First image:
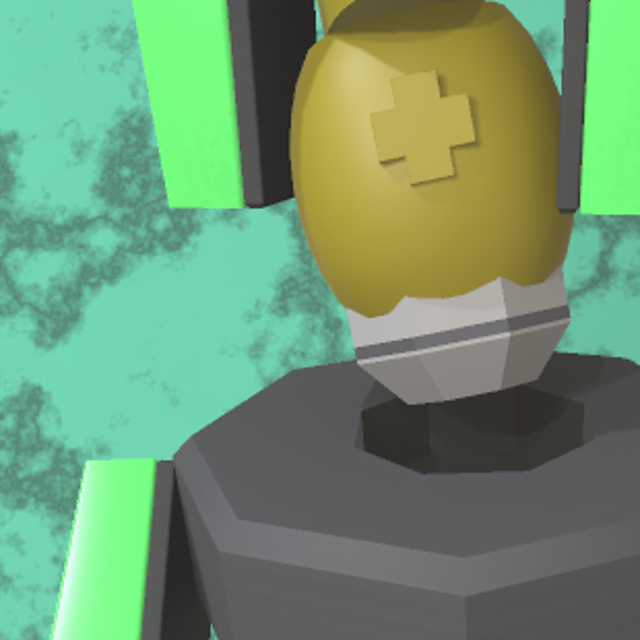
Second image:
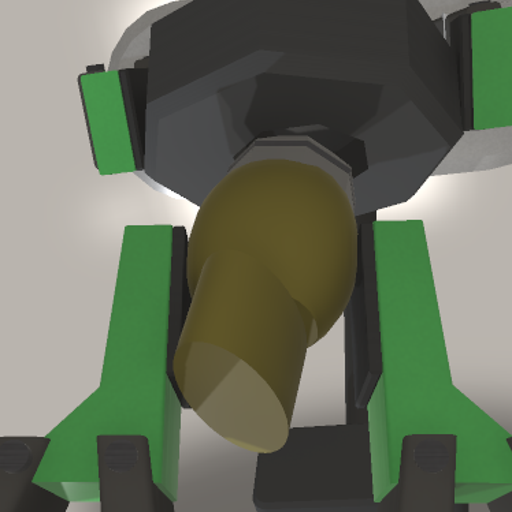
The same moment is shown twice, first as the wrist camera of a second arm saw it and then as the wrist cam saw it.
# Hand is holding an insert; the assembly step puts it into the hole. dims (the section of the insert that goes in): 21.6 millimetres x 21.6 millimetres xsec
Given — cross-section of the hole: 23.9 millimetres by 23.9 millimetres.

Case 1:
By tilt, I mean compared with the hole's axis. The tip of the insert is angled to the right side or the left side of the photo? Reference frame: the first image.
It is angled to the right side.
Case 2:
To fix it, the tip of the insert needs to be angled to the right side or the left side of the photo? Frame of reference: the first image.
It needs to be angled to the left side.
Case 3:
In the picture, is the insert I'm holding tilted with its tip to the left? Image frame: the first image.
No
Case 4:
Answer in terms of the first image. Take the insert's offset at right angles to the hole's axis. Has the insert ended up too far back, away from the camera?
Yes
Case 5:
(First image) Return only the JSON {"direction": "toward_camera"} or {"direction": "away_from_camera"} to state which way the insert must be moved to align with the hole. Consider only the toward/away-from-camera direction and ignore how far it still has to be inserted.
{"direction": "toward_camera"}
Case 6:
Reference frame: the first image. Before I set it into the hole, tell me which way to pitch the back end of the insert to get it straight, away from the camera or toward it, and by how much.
Toward the camera by 16°
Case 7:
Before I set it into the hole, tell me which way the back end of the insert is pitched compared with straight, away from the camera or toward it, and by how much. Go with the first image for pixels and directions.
Away from the camera by 16°
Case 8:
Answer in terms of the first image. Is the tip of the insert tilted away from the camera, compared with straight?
No
